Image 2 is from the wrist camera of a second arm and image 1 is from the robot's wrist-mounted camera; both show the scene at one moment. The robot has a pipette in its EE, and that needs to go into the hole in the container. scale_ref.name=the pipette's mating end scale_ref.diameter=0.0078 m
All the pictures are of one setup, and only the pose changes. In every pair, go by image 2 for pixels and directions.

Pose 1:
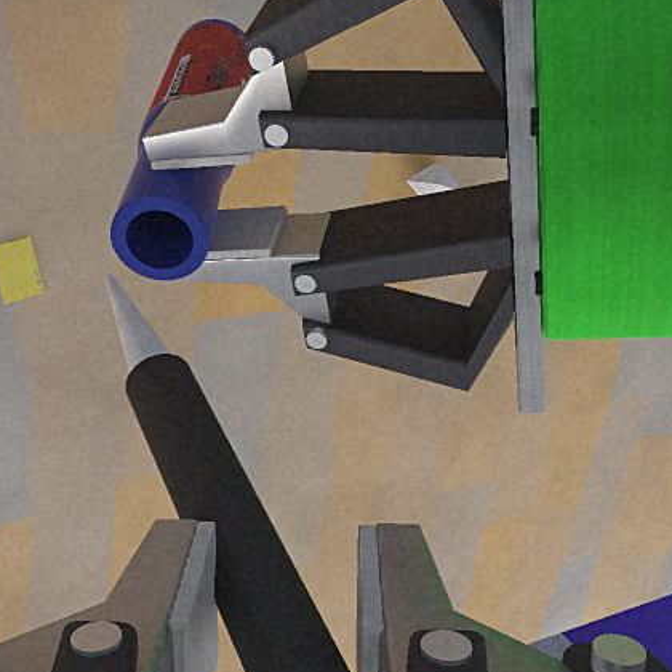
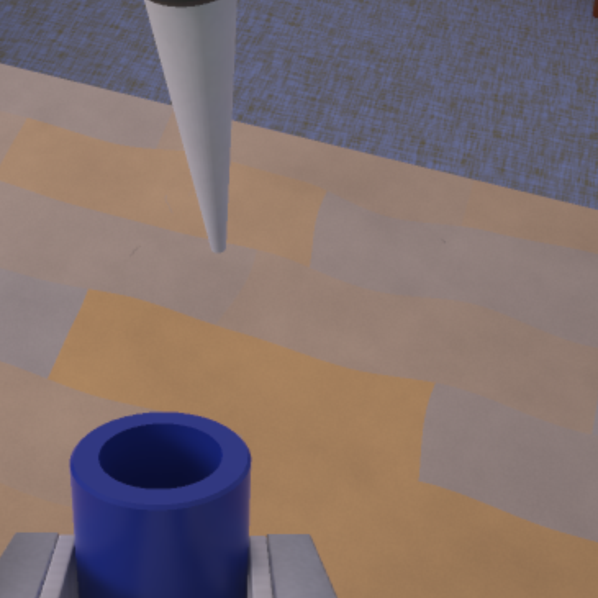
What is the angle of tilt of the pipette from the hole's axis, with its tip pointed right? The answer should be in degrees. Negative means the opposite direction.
6
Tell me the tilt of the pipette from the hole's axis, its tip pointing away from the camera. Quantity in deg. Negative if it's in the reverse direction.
25
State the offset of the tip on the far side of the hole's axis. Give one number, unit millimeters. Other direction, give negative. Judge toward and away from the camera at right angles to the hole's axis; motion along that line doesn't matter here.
3.8
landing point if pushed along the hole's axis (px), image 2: [216, 436]

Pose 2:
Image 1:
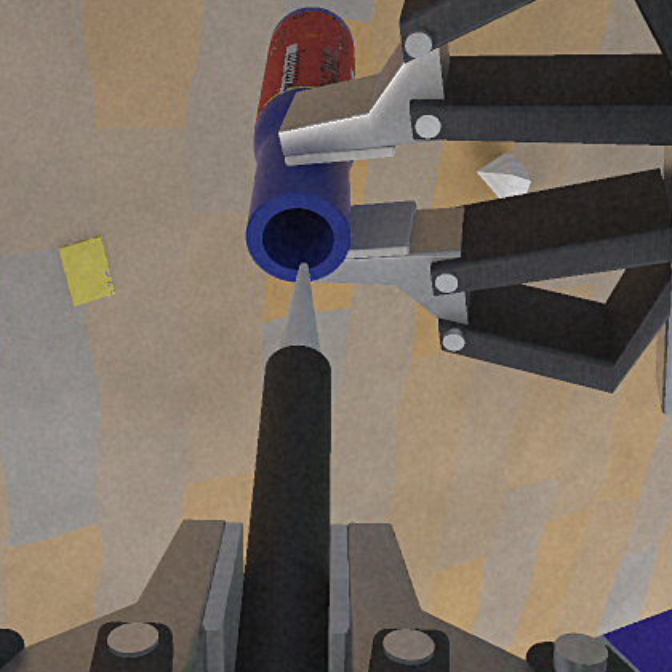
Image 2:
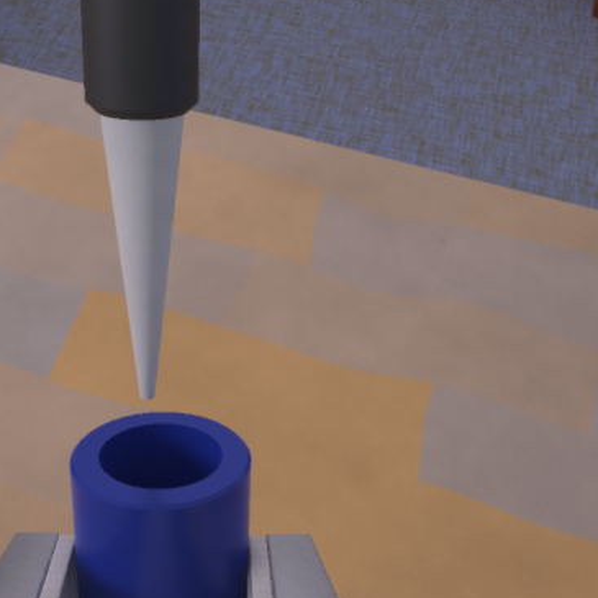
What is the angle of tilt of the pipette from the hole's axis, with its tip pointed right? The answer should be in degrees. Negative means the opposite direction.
0
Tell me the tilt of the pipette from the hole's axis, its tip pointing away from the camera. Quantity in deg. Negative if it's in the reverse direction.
0
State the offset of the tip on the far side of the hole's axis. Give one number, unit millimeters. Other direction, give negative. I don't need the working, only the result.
-1.1
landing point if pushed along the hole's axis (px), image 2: [149, 460]

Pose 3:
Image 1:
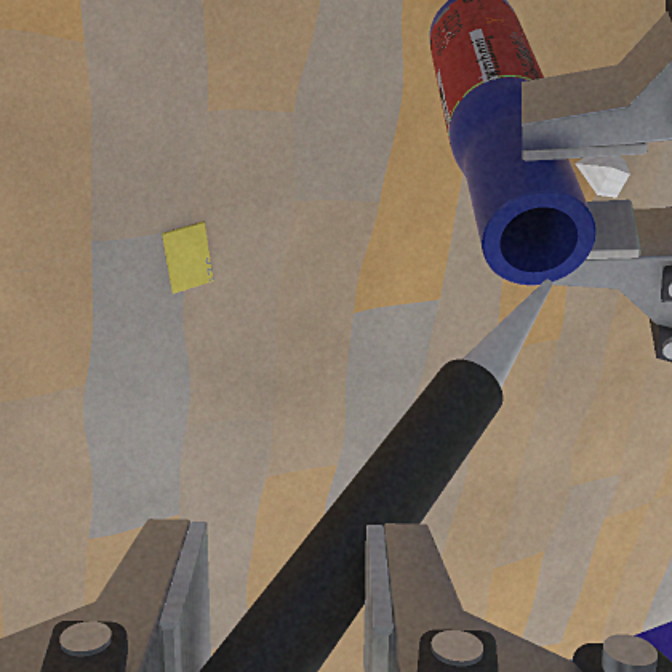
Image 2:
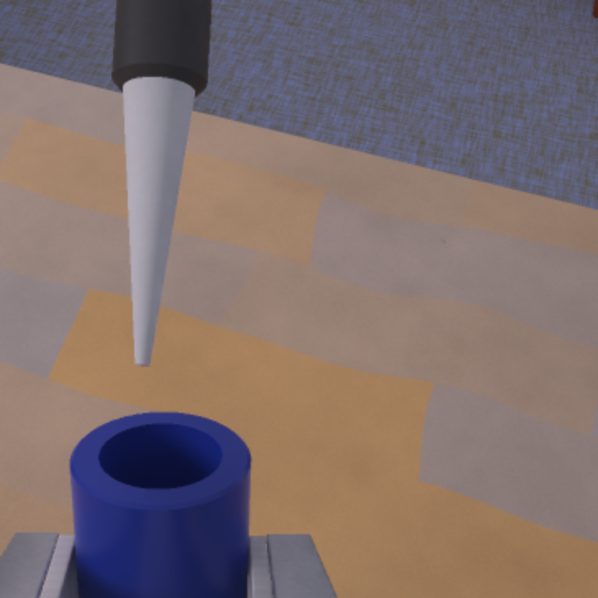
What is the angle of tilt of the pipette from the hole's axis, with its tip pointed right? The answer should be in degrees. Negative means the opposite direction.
-5
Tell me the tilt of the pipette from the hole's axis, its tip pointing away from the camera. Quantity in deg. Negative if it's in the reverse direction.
-31
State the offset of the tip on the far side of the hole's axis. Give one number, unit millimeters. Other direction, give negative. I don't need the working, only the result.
0.3
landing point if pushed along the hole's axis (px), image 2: [144, 453]

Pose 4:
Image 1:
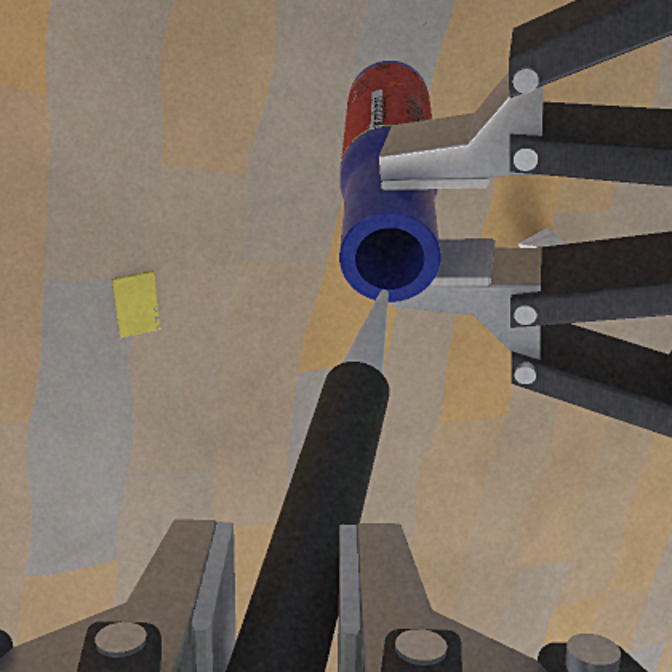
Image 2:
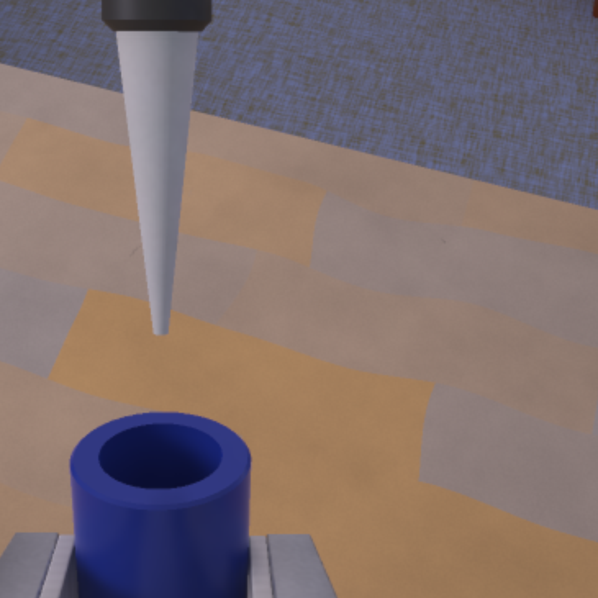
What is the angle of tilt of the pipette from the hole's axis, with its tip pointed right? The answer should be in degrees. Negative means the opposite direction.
0
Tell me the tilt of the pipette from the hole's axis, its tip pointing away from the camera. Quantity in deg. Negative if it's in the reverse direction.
-8
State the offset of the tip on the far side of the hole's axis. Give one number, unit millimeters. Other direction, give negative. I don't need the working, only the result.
1.0
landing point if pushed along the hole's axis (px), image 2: [163, 449]
